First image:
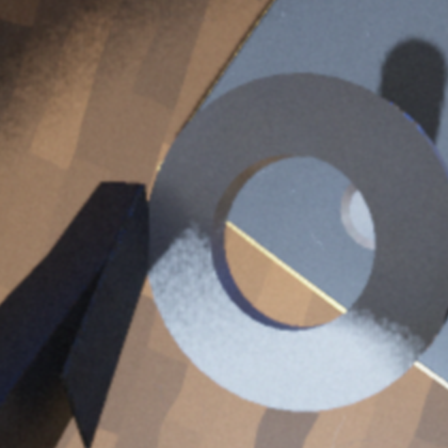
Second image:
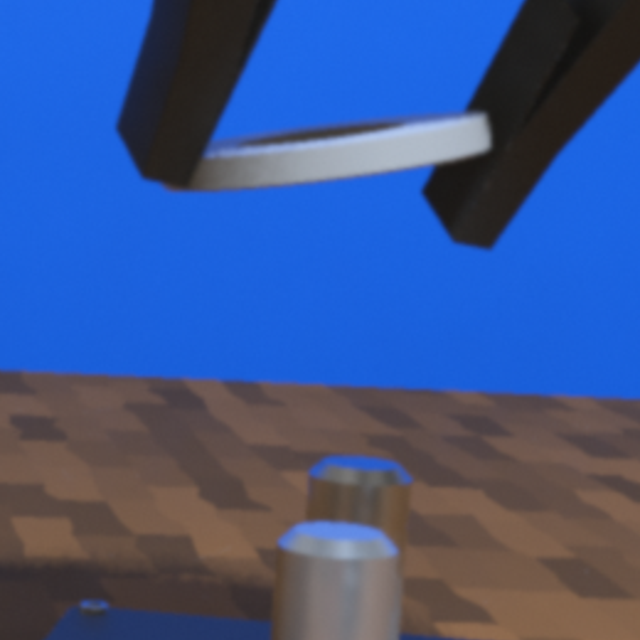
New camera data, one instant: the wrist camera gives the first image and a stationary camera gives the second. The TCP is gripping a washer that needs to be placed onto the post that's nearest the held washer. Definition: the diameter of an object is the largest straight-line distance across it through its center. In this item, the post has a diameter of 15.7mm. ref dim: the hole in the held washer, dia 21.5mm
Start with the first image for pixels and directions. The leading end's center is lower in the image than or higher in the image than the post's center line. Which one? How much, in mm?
lower, 0.1 mm
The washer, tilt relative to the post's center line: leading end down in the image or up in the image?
down
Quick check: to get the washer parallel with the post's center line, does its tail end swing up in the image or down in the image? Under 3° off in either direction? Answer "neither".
down
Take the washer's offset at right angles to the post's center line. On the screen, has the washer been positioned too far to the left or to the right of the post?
It has been positioned too far to the left.
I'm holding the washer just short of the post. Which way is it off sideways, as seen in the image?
Left.
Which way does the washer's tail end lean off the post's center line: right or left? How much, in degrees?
left, 10°
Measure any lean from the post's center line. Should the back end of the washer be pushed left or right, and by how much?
Right, 10°
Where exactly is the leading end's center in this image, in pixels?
x=301, y=241
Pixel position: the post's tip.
x=380, y=210
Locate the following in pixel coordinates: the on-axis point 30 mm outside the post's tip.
x=364, y=227
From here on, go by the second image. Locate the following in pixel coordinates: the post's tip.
x=338, y=531
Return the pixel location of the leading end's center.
x=325, y=167
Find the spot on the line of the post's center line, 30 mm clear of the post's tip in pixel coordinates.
x=356, y=301
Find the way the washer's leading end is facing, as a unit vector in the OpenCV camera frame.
[0.12, 0.97, 0.22]
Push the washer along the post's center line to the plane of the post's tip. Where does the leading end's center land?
x=298, y=533
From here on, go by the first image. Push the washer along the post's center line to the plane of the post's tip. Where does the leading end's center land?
x=347, y=210
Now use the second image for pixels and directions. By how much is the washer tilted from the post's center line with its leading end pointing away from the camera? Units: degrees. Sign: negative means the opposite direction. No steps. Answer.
2
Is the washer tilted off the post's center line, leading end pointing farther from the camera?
yes
